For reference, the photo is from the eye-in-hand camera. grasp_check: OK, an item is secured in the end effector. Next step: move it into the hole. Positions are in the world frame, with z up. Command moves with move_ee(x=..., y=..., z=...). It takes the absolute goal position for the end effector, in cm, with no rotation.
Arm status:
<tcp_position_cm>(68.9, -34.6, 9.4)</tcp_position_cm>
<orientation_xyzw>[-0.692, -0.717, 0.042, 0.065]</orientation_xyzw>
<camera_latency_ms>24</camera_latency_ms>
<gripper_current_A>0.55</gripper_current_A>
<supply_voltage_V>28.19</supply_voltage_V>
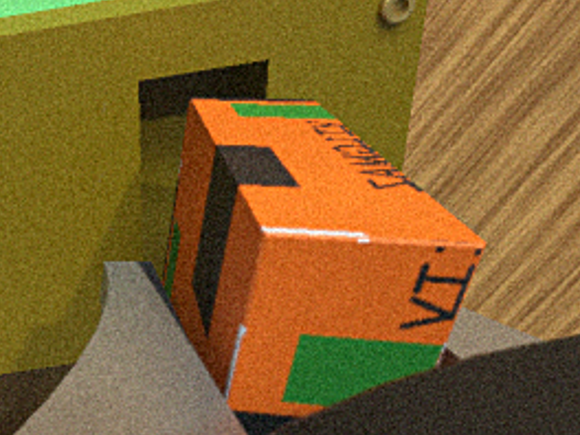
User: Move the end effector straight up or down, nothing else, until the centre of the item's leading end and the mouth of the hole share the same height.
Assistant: move_ee(x=68.9, y=-34.6, z=8.3)
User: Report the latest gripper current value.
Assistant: 0.55 A
